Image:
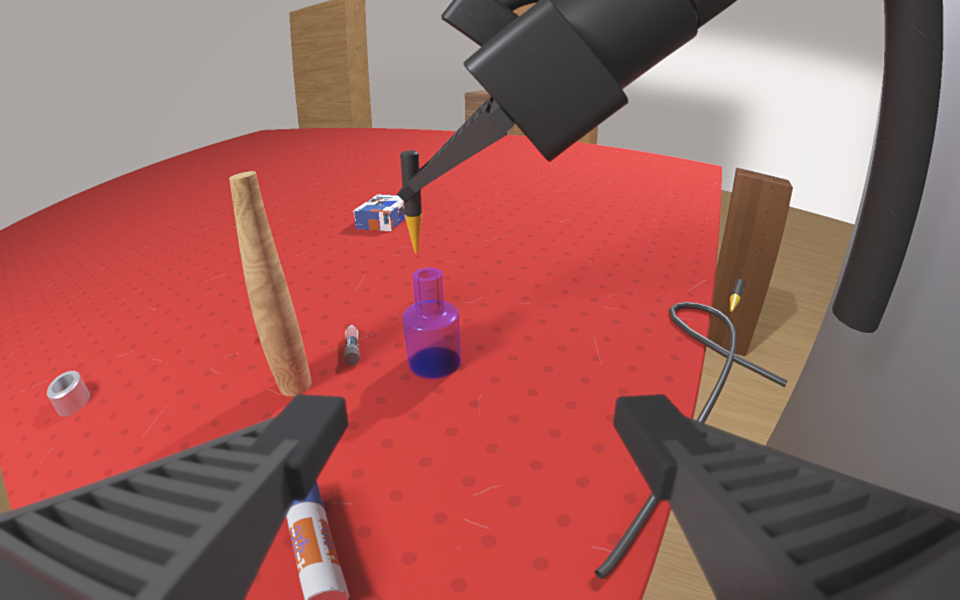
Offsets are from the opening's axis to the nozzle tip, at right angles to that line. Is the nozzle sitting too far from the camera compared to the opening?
Yes
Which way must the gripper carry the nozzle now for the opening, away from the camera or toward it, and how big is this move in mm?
Toward the camera, 3.6 mm.
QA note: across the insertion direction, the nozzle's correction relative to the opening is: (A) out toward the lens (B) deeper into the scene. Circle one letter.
A
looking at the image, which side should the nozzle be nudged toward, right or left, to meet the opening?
right
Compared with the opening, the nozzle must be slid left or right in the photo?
Right
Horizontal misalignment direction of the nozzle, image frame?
left
